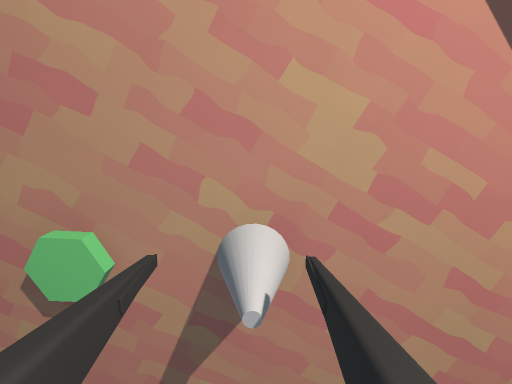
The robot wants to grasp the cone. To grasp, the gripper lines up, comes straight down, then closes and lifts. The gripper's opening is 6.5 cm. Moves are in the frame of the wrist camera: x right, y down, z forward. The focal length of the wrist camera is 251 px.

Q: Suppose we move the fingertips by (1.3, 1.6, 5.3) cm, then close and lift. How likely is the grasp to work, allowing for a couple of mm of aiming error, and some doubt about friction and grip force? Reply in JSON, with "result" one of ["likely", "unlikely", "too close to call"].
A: {"result": "likely"}
